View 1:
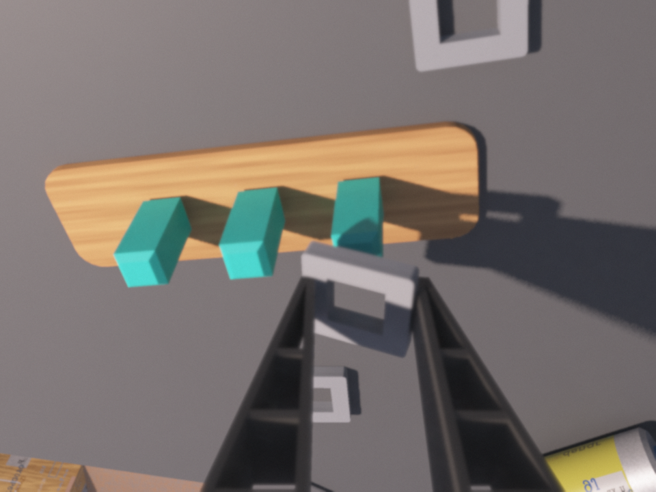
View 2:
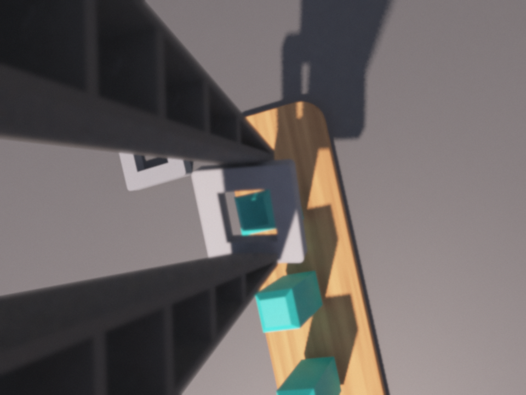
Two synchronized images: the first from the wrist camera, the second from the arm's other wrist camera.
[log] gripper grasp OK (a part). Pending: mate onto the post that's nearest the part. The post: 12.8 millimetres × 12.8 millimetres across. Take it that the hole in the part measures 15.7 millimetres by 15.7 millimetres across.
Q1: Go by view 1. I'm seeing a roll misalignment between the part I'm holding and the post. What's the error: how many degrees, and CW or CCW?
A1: 9° CW
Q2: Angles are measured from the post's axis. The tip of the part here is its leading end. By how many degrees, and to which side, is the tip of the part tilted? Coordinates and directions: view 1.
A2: 17° to the right
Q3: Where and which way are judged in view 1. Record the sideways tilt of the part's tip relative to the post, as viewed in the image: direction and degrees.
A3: Right, 17°
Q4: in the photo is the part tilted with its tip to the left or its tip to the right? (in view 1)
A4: right
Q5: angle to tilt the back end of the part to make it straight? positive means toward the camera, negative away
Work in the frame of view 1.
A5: +4°
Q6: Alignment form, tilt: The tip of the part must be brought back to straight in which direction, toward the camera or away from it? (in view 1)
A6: The tip must be brought back 4° away from the camera.
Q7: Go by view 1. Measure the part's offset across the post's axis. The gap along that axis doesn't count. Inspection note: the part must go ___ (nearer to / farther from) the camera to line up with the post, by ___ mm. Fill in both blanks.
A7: Nearer to, 4 mm
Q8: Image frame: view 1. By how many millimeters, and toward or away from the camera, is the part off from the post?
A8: 4 mm away from the camera.
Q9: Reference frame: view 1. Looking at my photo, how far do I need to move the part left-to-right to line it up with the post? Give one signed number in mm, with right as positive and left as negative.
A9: -2 mm
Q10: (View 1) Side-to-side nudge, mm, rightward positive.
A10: -2 mm
